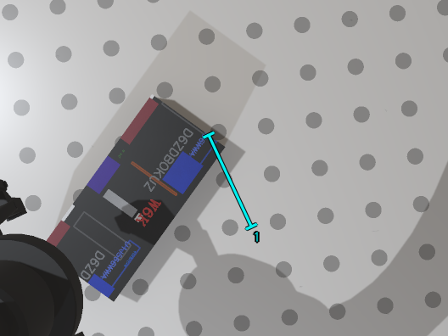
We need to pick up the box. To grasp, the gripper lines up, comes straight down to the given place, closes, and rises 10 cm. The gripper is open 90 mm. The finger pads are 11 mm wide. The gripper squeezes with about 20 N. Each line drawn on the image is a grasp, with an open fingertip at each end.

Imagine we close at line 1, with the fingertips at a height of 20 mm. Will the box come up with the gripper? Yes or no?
No
